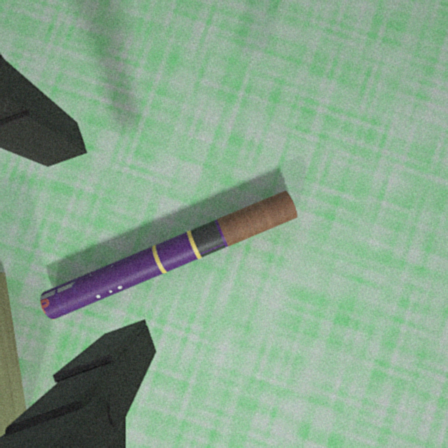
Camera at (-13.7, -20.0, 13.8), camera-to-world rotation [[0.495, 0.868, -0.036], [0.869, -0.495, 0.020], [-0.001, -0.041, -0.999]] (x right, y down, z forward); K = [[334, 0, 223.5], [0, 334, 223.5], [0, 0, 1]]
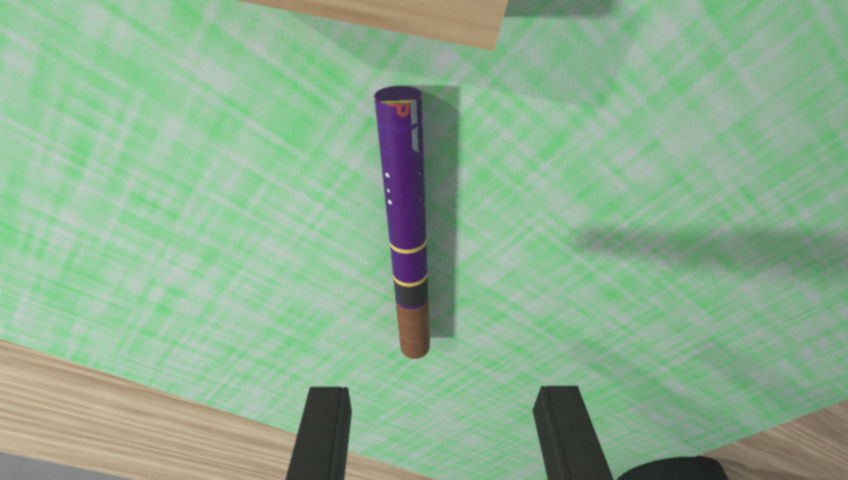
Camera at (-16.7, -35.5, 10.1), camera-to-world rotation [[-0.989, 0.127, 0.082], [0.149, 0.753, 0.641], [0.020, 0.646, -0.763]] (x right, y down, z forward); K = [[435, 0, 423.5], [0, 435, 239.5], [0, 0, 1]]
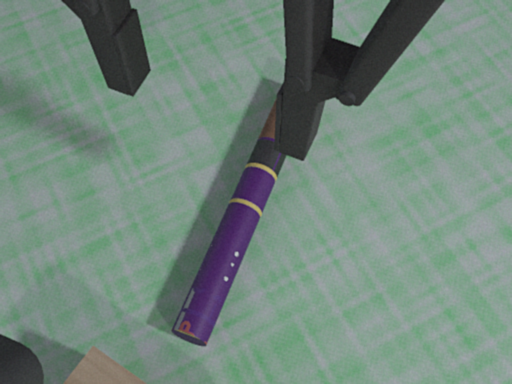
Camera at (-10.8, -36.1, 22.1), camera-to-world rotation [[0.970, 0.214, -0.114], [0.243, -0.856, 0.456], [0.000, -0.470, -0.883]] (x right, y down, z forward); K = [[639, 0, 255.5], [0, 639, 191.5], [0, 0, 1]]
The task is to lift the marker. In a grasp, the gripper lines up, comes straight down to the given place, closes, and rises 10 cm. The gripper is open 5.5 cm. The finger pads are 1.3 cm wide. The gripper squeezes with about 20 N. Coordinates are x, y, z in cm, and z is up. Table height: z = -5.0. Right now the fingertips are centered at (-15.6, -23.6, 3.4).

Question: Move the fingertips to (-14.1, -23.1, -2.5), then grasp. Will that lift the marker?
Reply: No

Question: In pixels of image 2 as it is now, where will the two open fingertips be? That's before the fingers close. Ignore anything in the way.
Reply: (333, 275) and (468, 275)

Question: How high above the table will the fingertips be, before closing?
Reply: 2.5 cm

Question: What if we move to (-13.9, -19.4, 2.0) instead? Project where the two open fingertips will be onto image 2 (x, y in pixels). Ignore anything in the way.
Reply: (338, 427) and (481, 425)

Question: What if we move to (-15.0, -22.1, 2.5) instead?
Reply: (347, 399) and (512, 398)
